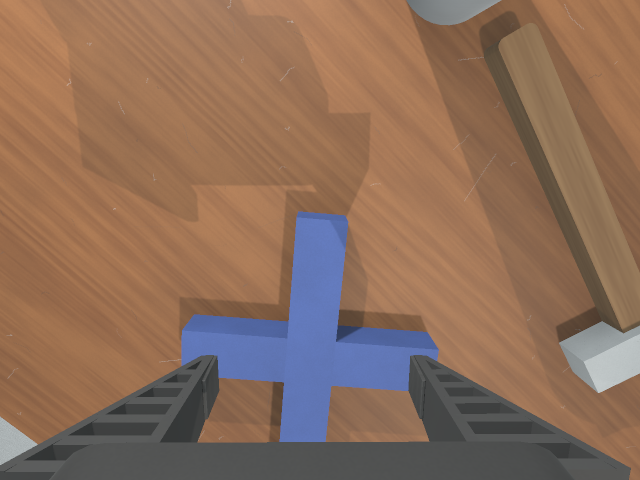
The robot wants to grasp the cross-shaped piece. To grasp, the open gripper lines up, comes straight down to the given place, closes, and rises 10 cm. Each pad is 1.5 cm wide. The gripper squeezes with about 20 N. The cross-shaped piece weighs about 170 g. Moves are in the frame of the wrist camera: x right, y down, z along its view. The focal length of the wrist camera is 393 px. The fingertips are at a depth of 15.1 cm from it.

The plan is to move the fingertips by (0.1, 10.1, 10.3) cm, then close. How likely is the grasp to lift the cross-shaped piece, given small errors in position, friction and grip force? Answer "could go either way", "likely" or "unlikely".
likely
